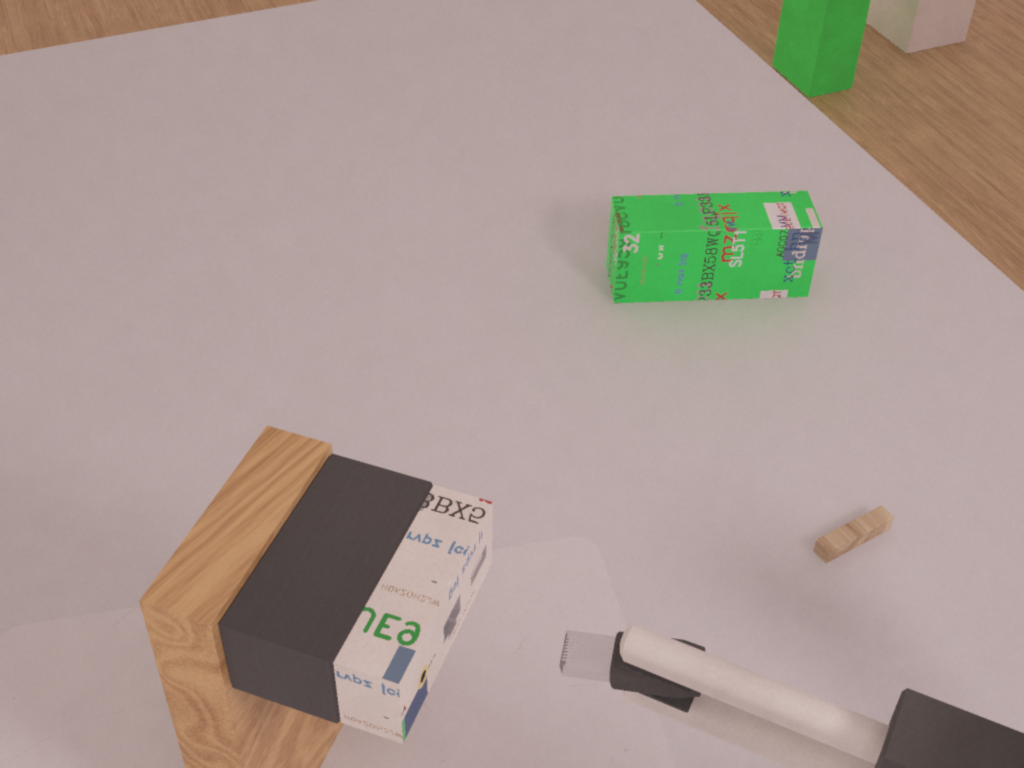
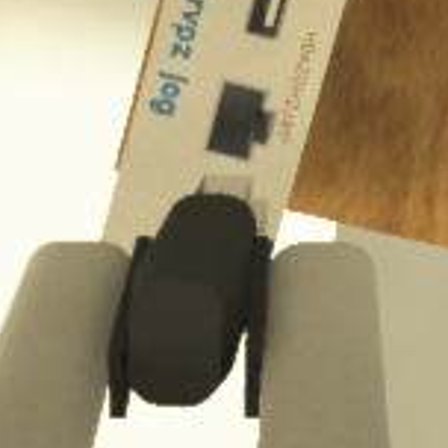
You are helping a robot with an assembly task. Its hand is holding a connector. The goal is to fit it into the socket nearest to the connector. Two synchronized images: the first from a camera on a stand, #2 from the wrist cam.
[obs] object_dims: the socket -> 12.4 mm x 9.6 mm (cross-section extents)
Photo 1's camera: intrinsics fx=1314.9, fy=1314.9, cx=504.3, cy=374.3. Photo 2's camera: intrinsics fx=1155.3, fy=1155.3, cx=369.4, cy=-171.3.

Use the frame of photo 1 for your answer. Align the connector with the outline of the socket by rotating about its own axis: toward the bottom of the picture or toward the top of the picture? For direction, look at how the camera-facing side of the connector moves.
up

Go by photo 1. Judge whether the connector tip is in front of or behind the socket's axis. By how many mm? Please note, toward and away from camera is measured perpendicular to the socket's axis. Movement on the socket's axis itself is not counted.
behind, 0.2 mm

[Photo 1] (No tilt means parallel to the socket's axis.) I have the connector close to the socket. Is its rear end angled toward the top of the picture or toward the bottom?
Top

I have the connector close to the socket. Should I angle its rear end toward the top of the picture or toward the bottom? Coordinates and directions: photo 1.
Bottom
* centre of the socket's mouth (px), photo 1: [452, 618]
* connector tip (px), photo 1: [564, 652]
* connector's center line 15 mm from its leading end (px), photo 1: [614, 659]
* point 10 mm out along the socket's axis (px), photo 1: [483, 628]
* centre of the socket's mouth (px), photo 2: [236, 121]
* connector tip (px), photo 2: [227, 215]
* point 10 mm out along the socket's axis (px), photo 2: [234, 144]
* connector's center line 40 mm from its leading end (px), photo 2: [175, 341]
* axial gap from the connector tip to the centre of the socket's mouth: 35.3 mm
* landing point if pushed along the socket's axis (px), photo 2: [237, 119]
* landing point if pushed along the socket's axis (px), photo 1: [452, 617]

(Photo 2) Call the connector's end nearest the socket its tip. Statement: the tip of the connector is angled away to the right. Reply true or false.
true

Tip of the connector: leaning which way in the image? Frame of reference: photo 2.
Right

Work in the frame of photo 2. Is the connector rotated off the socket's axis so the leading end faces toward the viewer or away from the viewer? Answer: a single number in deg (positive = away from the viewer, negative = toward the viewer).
8
